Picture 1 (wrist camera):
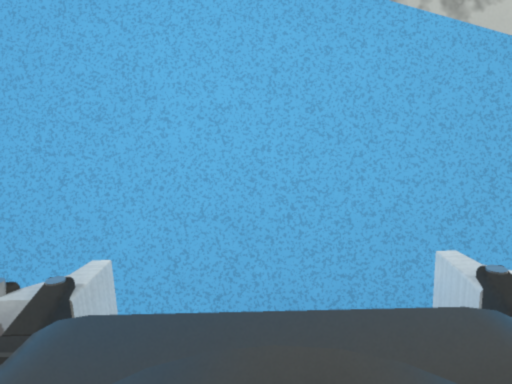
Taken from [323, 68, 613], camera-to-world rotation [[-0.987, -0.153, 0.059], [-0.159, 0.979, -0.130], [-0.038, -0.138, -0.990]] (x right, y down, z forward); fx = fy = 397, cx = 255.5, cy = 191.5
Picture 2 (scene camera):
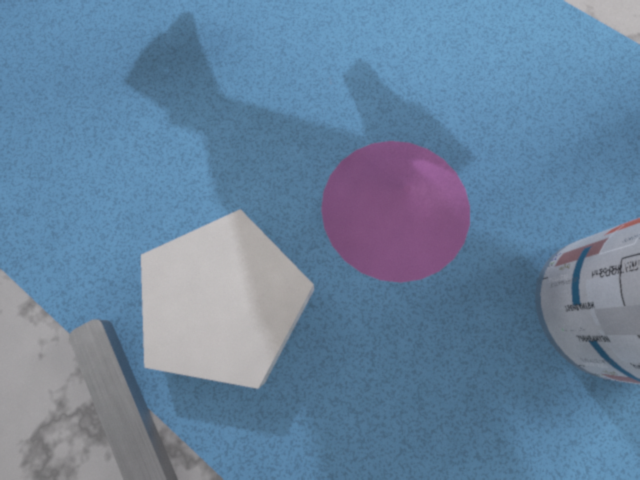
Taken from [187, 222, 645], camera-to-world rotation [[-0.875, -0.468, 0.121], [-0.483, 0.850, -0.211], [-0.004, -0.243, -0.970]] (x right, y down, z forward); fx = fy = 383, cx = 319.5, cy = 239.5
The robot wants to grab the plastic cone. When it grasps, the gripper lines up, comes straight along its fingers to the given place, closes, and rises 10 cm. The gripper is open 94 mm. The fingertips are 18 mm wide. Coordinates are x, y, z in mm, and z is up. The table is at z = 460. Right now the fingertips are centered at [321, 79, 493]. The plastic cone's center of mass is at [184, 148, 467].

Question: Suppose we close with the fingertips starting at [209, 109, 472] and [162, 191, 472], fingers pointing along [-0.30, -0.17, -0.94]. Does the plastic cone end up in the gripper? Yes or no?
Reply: No
